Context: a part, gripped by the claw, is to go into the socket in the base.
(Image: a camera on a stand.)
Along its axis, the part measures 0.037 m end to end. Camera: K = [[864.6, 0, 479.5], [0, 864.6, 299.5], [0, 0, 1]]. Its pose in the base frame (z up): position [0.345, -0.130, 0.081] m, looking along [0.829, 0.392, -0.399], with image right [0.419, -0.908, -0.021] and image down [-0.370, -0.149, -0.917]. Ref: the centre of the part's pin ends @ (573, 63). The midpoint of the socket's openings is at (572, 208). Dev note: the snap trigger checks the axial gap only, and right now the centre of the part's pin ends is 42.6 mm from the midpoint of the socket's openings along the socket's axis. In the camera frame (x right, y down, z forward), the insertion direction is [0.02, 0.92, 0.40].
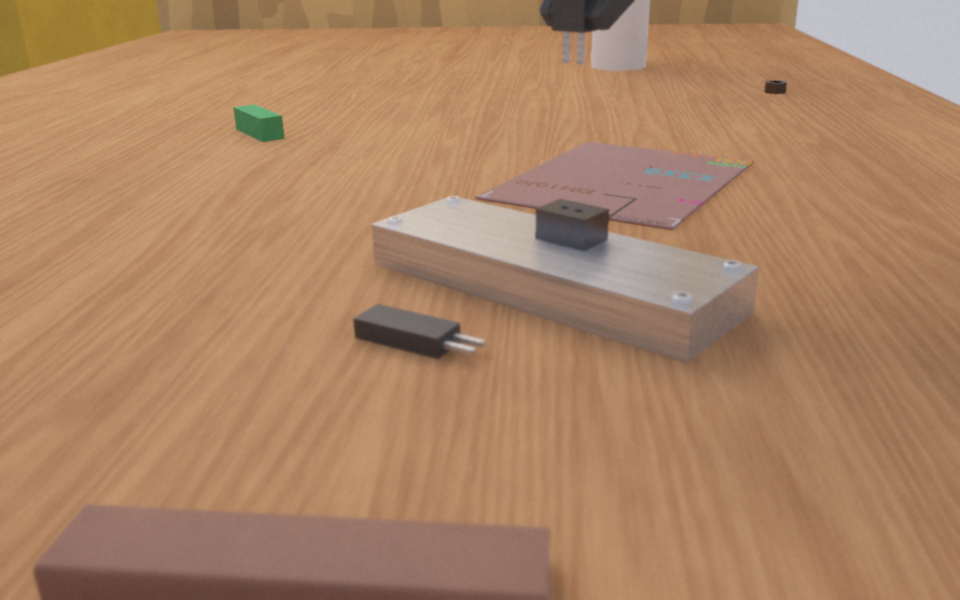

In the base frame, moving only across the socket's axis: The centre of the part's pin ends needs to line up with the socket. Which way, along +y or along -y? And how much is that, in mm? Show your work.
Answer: Move right ≈ 0.6 mm, along [0.32, -0.95, 0.00]
Move to the far side ≈ -2.2 mm, along [0.95, 0.32, 0.00]
y: 0.6 × -0.95 + -2.2 × 0.32 = -1.3 mm
So: -y, 1.3 mm

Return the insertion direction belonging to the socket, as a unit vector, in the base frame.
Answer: [0.00, 0.00, -1.00]

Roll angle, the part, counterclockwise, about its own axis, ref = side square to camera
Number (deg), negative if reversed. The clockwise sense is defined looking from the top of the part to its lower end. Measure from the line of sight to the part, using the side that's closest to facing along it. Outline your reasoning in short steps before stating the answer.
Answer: Across its lower end, its midline runs from (563, 62) to (582, 64)
Square to the camera, that would run from (561, 63) to (584, 63)
So it's rolled about 36° clockwise
So: -36

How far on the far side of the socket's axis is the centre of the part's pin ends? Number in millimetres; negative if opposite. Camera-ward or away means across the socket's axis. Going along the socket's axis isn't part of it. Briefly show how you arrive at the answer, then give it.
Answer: Lower end at (573, 63), socket at (572, 208)
Gap along the axis ≈ 42.6 mm
Pushed straight in, it lands at (570, 206)
Its miss has a component of 2.2 px to the far side
Scale that way ≈ 0.99 px/mm
Offset = 2.2 / 0.99 = 2.2 mm
So: 2.2

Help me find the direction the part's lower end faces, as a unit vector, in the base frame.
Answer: [0.00, 0.00, -1.00]

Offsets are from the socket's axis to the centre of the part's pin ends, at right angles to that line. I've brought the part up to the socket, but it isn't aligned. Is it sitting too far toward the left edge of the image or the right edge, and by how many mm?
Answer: The left edge, 0.6 mm
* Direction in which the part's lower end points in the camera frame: [0.02, 0.92, 0.40]
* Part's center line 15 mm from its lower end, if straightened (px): (574, 8)
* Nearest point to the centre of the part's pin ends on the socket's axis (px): (575, 64)
